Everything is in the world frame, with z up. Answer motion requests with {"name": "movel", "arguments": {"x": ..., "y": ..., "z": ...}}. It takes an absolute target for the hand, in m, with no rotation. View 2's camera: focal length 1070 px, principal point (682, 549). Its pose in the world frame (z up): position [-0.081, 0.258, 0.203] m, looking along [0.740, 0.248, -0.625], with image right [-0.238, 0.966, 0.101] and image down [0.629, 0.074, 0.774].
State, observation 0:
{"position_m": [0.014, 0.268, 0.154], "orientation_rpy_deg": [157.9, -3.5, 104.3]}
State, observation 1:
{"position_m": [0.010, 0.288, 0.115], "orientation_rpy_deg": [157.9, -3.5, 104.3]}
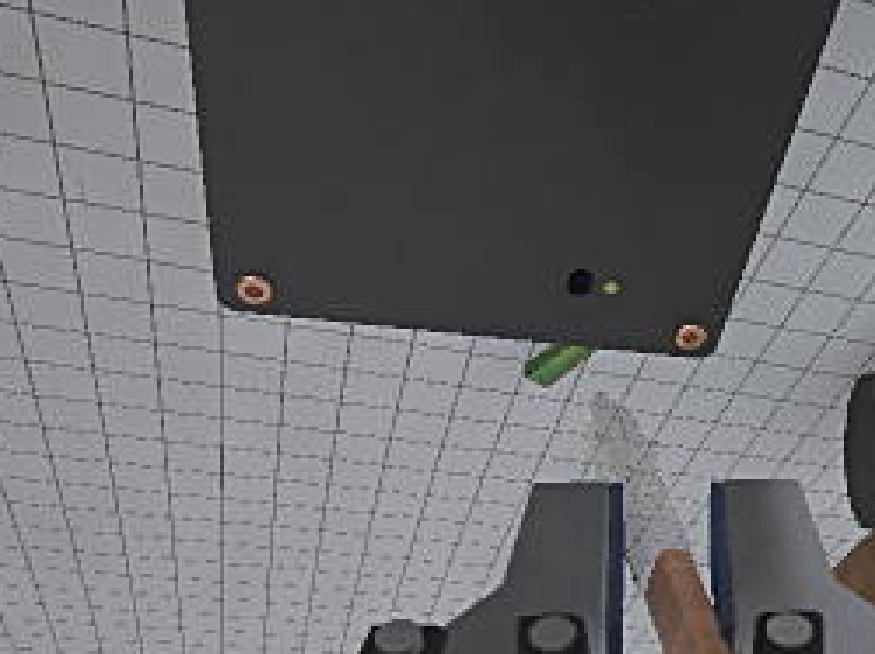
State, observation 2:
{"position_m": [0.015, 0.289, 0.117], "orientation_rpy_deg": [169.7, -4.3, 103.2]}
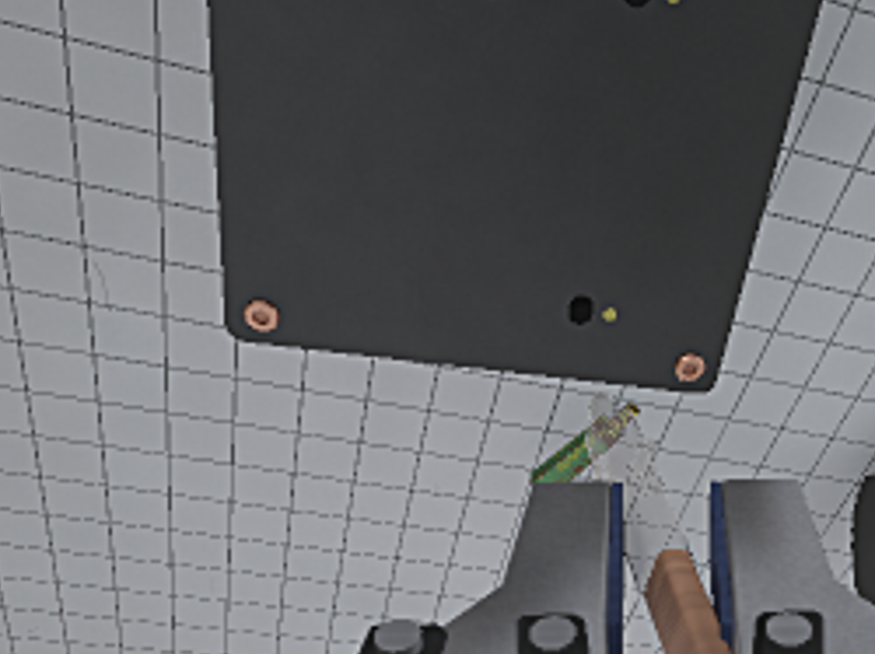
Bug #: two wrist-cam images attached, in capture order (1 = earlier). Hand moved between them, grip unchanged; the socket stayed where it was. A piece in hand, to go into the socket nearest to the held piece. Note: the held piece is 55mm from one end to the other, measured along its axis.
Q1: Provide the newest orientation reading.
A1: [169.7, -4.3, 103.2]

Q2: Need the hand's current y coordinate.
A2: 0.289 m

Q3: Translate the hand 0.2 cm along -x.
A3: {"name": "movel", "arguments": {"x": 0.013, "y": 0.289, "z": 0.117}}

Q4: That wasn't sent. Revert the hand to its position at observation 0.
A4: {"name": "movel", "arguments": {"x": 0.014, "y": 0.268, "z": 0.154}}

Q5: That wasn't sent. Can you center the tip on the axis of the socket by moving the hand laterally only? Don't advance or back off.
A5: {"name": "movel", "arguments": {"x": 0.014, "y": 0.288, "z": 0.117}}
